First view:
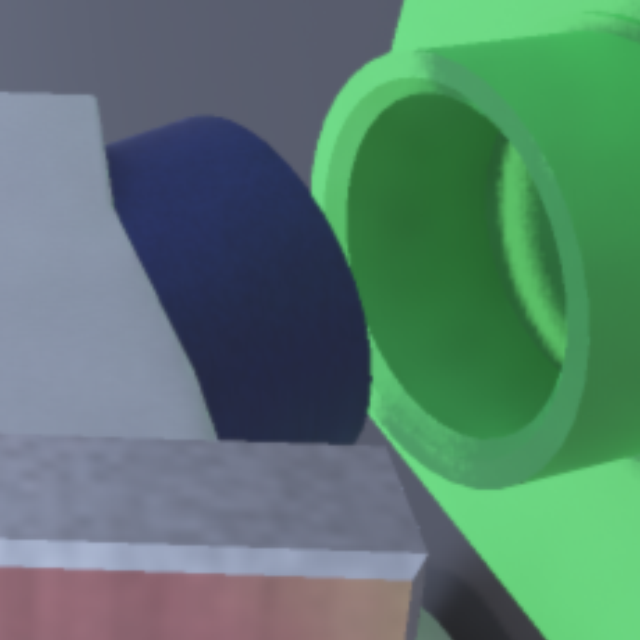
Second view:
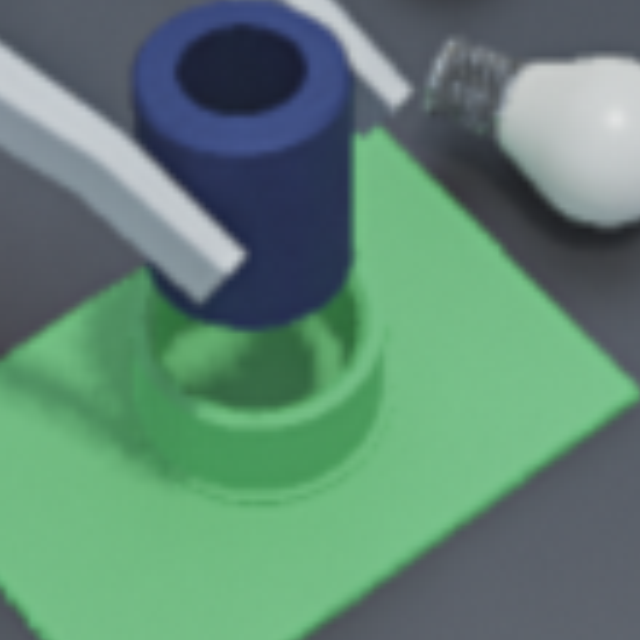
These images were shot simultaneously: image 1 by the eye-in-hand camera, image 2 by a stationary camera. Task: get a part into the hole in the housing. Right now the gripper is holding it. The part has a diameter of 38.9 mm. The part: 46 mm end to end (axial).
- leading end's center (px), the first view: (247,289)
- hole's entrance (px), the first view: (430,266)
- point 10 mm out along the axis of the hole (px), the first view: (356,279)
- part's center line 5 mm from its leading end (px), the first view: (210,304)
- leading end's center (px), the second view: (250,252)
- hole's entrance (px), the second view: (256,317)
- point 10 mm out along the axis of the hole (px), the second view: (255,288)
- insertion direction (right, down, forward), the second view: [0.01, 0.51, 0.86]
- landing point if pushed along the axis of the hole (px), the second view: (252,321)
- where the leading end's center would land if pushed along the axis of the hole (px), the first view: (431,256)
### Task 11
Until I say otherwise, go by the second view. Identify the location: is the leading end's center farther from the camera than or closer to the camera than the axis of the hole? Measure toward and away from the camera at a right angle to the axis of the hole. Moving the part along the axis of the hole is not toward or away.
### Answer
closer
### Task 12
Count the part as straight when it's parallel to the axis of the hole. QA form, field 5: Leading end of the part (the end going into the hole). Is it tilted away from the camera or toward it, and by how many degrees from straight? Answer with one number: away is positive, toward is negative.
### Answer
-10°
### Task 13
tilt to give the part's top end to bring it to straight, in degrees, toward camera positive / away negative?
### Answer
+10°
